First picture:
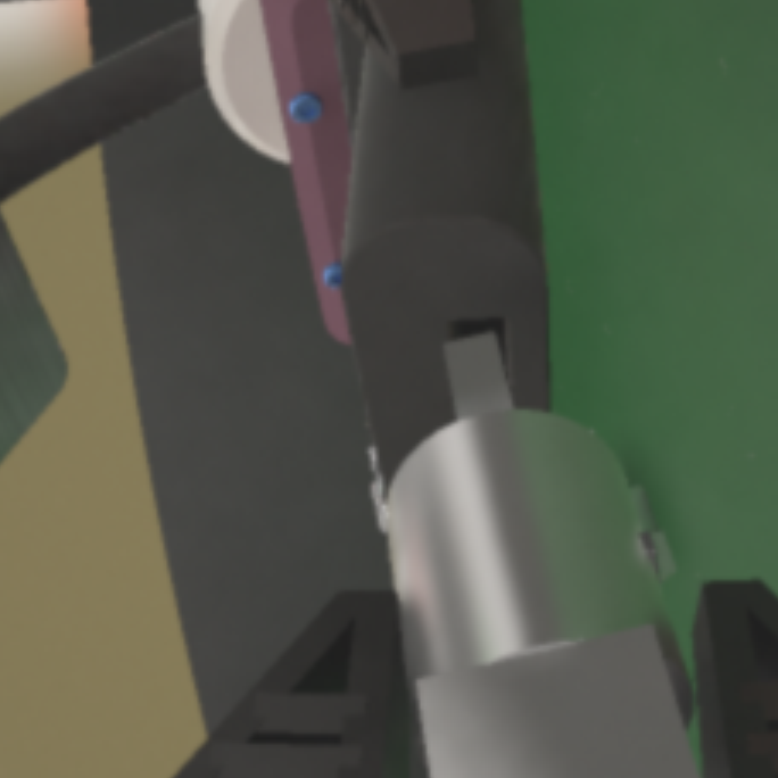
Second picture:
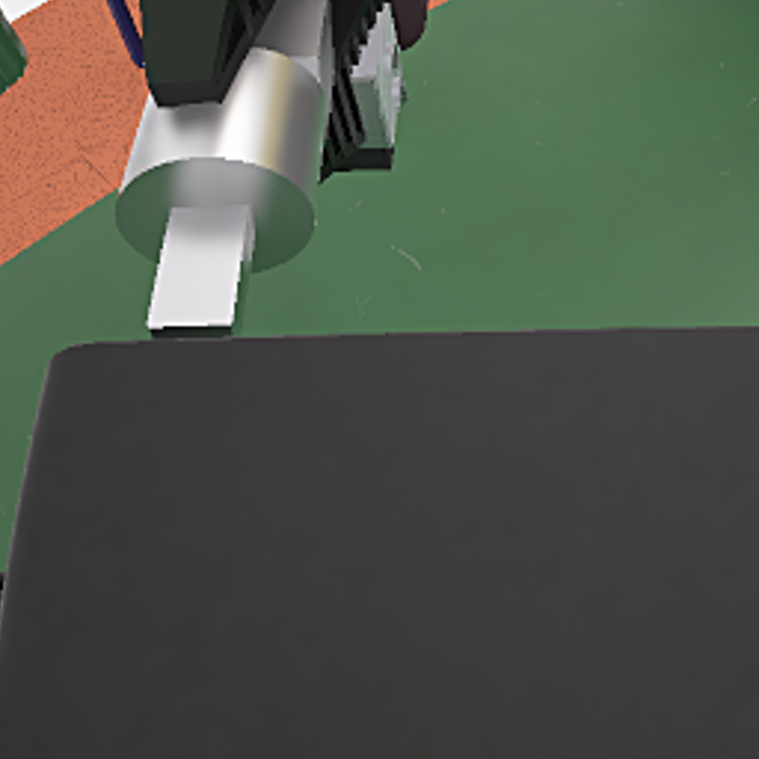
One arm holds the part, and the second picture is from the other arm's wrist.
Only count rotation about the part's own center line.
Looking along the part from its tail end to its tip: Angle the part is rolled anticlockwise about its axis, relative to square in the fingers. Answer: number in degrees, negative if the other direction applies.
+7
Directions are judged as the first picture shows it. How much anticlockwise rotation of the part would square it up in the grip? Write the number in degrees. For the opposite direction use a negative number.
-7
